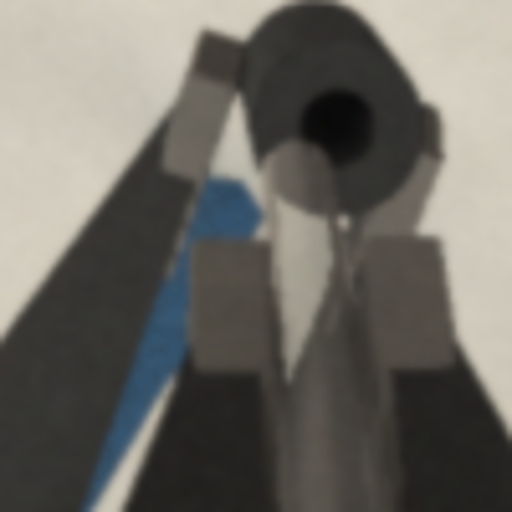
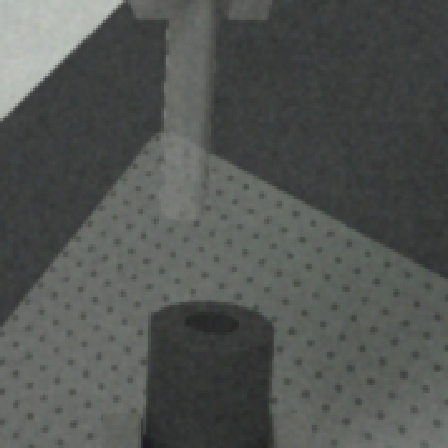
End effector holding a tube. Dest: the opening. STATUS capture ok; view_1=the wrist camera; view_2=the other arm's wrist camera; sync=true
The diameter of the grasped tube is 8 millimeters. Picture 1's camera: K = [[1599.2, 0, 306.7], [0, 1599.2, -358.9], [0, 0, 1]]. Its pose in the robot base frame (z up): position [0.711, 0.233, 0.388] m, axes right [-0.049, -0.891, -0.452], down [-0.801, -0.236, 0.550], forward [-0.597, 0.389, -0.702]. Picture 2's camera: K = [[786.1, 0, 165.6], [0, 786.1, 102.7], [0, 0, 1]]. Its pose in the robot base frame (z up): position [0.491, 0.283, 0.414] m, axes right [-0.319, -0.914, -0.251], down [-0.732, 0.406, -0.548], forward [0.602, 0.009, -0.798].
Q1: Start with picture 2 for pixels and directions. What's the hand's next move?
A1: Swing the tube's rear end 5.9 deg further from the camera, pivoting on its leading end. Move the tube 6.1 mm to the right and 3.0 mm further from the camera. Then push it straight in.
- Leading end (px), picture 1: [296, 176]
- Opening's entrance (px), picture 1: [337, 128]
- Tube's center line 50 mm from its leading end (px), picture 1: [323, 400]
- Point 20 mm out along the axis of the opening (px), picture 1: [356, 169]
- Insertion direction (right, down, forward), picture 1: [-0.09, 0.07, 0.99]
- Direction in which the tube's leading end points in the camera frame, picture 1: [-0.05, -0.03, 1.00]
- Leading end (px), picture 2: [182, 211]
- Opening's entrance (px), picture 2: [212, 322]
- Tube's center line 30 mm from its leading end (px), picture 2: [192, 36]
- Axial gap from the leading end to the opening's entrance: 20.4 mm
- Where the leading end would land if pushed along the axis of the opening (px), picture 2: [176, 327]
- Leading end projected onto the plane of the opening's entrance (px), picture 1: [283, 132]
